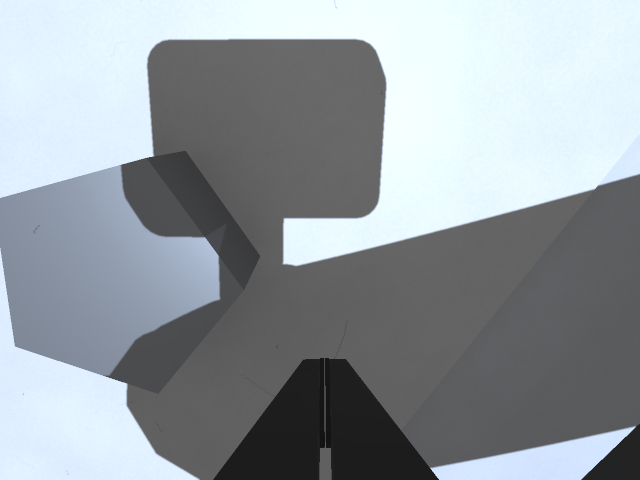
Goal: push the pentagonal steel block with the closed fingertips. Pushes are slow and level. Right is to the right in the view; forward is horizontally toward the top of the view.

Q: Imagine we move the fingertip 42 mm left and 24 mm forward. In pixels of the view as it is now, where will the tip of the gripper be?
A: [162, 281]

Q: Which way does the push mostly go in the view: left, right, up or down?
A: left

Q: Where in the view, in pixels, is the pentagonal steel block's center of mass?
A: [136, 264]

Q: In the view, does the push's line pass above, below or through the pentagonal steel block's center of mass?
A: Through it

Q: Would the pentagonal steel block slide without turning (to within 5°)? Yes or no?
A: Yes

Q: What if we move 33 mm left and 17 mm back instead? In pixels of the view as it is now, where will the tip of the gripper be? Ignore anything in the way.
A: [208, 416]
